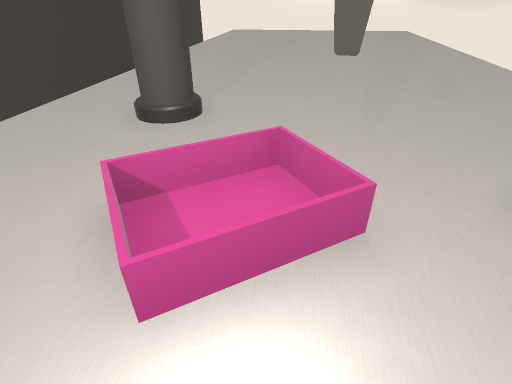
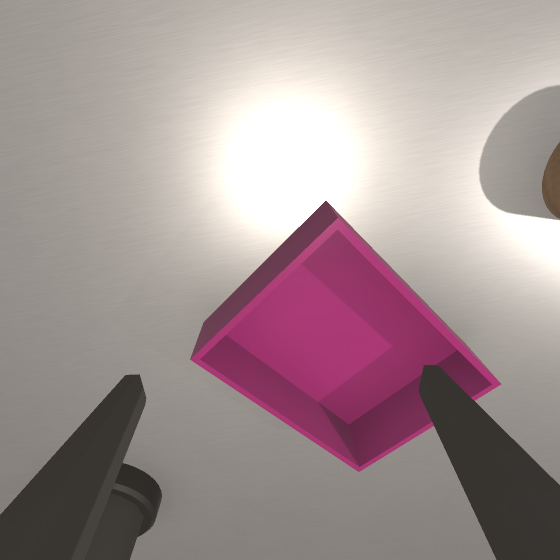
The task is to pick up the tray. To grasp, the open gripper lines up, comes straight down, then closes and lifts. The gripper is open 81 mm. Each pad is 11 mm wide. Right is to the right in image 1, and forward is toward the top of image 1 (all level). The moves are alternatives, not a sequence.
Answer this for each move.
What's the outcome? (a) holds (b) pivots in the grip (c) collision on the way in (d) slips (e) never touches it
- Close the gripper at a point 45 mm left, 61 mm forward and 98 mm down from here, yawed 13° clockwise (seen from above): a
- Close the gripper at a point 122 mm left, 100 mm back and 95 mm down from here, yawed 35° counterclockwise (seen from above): c
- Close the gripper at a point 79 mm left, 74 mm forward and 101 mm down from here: c
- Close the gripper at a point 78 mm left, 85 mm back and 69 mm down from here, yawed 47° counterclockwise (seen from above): e
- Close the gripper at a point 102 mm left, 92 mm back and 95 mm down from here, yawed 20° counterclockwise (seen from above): a
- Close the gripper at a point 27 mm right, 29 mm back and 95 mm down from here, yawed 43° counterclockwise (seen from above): e
